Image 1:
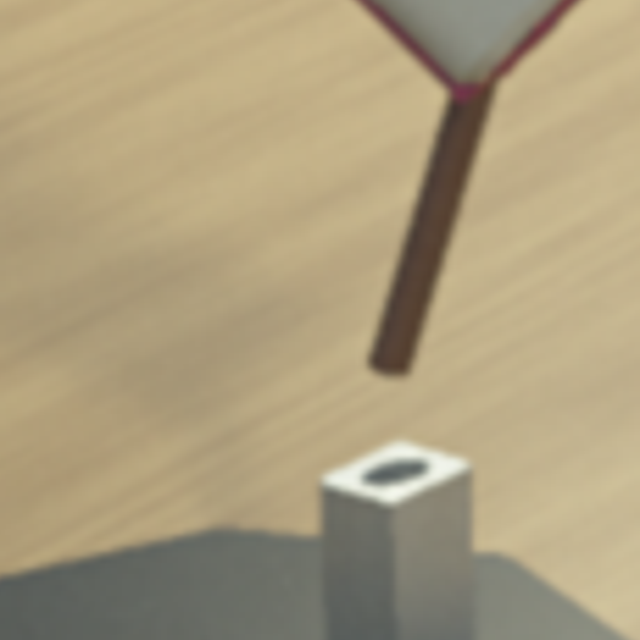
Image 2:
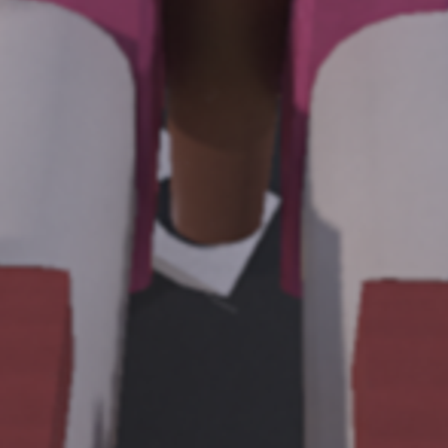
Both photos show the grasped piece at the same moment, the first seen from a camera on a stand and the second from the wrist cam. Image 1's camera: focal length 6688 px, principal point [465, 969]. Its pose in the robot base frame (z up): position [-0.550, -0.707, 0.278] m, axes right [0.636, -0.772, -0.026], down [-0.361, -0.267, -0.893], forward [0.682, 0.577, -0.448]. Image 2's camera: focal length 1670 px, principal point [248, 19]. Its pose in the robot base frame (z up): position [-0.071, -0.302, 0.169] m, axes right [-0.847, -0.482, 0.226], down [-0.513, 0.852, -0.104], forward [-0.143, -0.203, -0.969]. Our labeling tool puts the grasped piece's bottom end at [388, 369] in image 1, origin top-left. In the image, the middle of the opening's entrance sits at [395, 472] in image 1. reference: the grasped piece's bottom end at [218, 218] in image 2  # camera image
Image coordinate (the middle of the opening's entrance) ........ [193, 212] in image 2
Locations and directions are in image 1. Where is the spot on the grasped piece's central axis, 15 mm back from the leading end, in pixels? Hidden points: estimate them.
[432, 223]

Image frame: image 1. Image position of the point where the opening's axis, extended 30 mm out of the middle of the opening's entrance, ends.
[386, 181]

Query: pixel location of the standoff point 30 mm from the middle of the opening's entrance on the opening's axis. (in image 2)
[280, 215]

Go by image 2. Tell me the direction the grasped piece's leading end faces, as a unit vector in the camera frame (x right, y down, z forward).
[-0.03, 0.38, 0.92]

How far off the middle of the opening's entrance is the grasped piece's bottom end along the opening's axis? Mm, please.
11 mm

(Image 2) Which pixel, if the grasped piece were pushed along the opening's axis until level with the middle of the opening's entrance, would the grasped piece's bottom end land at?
[191, 217]

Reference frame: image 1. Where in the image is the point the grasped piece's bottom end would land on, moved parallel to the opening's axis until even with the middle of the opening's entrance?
[391, 471]

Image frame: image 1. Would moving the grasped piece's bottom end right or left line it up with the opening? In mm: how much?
0 mm

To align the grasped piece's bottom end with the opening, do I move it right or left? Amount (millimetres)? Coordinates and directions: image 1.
0 mm

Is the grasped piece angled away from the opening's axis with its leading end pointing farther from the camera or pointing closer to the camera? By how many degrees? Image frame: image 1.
8 deg closer

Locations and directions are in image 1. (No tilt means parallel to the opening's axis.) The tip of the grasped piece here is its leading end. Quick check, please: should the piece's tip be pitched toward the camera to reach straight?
No

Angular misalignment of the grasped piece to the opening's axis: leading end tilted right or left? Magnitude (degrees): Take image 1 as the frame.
18 deg left

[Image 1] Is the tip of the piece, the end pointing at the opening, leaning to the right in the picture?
No

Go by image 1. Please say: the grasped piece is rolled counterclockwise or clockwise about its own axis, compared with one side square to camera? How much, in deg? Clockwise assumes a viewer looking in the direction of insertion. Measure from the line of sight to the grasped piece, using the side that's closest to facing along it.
Hard to tell from this view: somewhere between 18 deg clockwise and 18 deg counterclockwise. I'd look again from closer, or from another side.

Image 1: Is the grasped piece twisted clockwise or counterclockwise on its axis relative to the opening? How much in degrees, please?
26 deg counterclockwise

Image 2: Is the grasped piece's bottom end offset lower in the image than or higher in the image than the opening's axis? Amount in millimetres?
0 mm

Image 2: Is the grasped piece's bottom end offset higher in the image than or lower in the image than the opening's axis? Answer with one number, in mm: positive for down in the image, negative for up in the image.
0

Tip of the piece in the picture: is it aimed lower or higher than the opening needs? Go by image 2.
lower

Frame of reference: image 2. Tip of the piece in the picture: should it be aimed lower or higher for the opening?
higher
